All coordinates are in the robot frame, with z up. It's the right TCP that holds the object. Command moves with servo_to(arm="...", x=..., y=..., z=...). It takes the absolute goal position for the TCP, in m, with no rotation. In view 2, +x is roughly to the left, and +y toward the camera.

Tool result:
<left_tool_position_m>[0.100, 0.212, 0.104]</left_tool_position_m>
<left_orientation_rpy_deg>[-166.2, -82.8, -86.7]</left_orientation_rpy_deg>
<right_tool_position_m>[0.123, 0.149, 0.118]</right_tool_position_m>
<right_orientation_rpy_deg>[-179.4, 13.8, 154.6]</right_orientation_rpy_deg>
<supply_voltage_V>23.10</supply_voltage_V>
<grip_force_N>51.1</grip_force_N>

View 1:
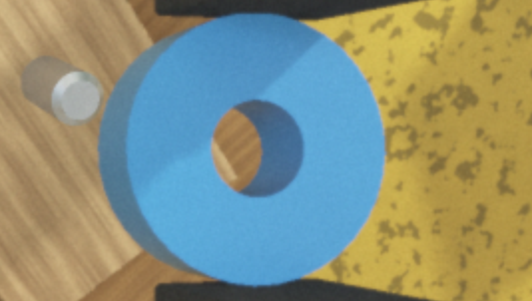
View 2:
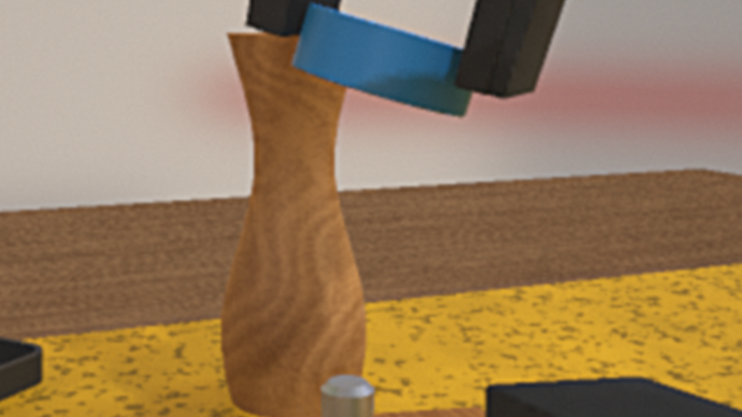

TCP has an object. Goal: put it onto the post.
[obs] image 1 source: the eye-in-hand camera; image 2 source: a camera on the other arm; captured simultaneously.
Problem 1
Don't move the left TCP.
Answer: servo_to(arm="left", x=0.100, y=0.212, z=0.104)
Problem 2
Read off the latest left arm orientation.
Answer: [-166.2, -82.8, -86.7]
